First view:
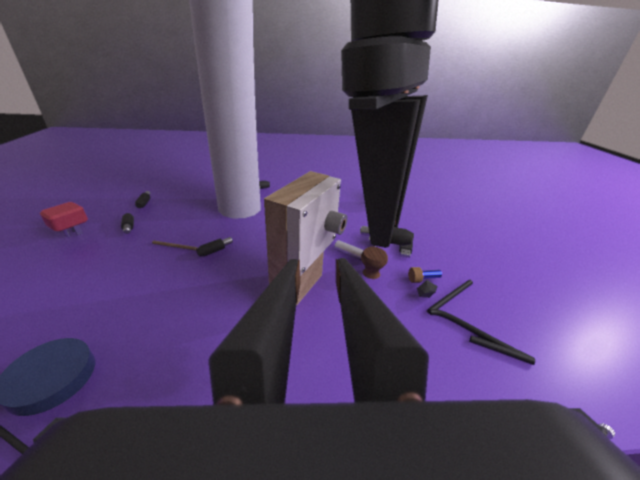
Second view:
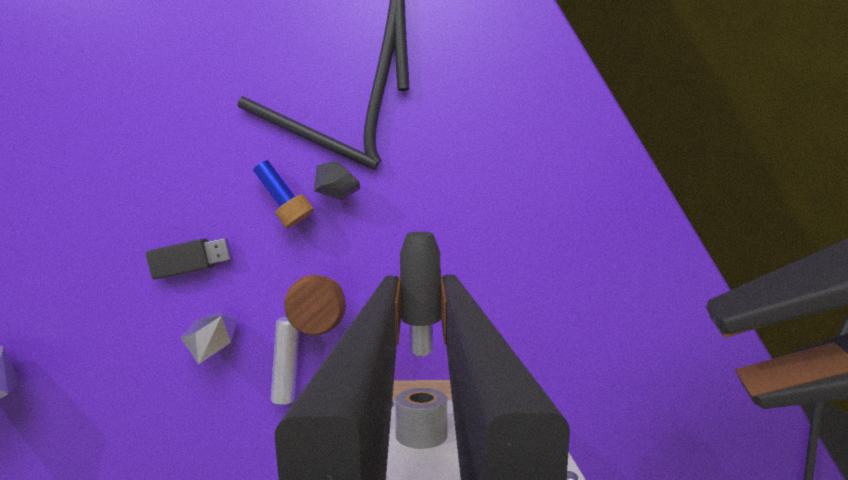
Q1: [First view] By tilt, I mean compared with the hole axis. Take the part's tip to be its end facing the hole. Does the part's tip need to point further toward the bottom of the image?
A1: No
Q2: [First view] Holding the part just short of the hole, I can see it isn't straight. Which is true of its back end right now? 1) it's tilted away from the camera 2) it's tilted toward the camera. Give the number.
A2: 2
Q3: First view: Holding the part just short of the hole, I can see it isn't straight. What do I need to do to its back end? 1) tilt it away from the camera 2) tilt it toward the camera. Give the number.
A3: 1
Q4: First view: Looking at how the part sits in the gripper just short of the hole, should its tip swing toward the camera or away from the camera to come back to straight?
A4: Its tip should swing 4° toward the camera.
